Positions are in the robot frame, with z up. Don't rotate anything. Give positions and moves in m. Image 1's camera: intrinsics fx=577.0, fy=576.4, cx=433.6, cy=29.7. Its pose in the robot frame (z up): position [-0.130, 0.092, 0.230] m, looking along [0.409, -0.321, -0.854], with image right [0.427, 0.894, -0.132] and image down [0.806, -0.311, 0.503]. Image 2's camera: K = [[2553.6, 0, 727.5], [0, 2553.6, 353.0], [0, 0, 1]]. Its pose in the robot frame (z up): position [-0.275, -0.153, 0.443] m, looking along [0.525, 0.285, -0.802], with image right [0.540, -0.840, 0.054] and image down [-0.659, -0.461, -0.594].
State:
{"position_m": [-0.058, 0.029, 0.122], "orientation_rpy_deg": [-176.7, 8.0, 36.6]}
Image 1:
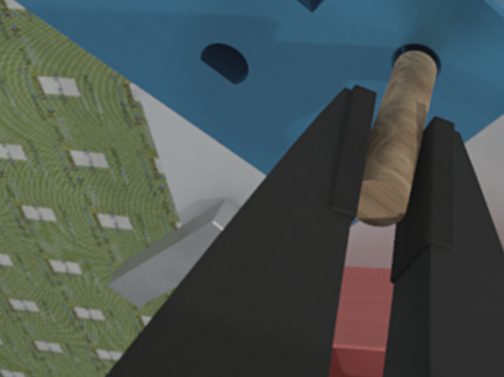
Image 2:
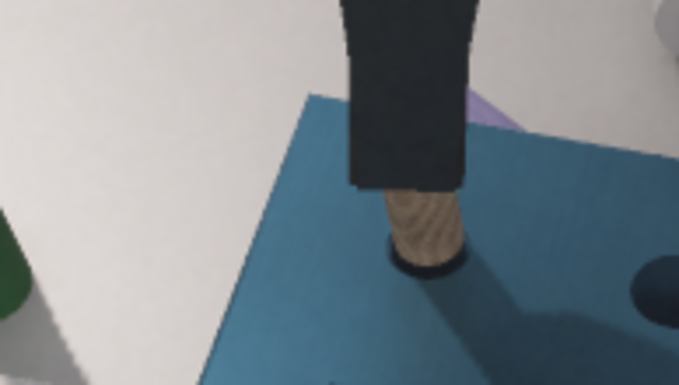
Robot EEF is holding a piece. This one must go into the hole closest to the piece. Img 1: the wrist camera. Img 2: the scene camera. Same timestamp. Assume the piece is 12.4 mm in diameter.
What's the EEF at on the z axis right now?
0.122
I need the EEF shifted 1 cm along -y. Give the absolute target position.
[-0.058, 0.019, 0.122]
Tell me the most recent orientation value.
[-176.7, 8.0, 36.6]
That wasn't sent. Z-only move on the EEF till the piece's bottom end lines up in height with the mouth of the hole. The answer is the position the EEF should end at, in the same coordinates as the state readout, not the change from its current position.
[-0.058, 0.029, 0.120]
